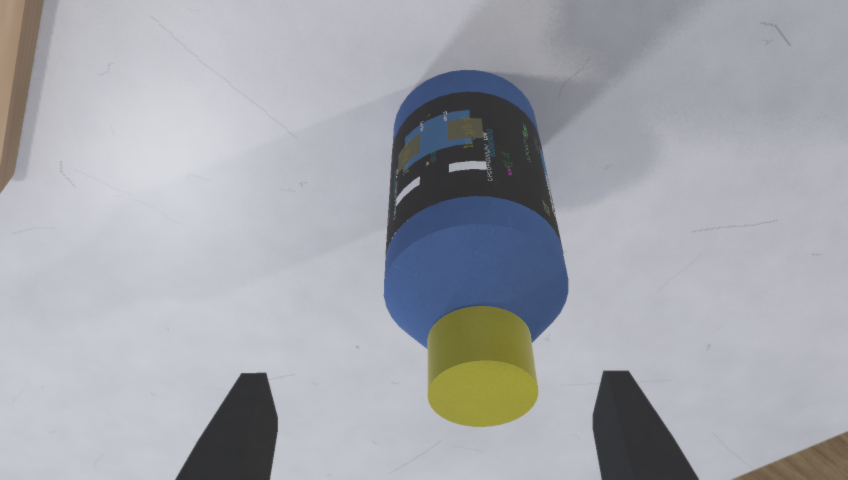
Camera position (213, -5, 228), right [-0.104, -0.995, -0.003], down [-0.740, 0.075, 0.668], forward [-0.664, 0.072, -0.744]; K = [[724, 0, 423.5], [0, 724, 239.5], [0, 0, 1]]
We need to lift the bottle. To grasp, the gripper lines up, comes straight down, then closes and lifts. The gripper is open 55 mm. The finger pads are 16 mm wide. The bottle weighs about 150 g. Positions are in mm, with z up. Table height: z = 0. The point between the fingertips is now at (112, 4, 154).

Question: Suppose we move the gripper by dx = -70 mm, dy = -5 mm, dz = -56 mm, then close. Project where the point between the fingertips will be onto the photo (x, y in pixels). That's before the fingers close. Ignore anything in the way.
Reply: (474, 379)

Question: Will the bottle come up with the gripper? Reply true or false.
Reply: false
